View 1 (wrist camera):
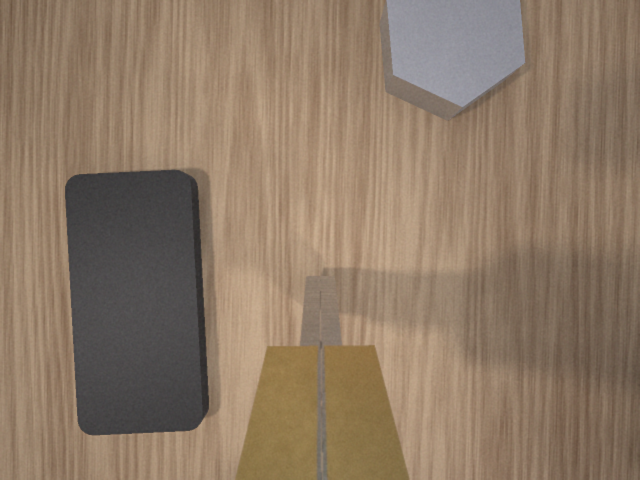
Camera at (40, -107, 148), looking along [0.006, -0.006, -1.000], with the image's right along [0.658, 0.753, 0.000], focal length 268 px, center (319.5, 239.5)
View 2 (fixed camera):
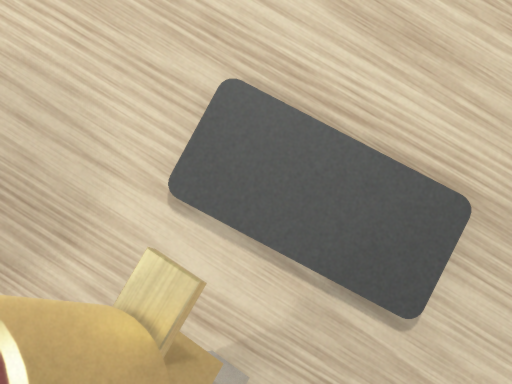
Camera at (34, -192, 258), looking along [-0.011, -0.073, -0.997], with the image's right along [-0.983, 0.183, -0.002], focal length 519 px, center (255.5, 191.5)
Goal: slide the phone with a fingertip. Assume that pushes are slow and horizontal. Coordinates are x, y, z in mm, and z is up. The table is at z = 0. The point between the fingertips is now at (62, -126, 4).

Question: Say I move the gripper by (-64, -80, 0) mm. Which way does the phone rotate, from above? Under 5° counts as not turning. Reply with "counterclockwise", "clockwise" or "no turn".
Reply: no turn

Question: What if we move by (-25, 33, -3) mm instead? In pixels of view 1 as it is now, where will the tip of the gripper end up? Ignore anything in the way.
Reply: (335, 217)

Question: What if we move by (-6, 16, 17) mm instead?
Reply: (338, 268)

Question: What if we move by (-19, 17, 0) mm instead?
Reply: (322, 245)
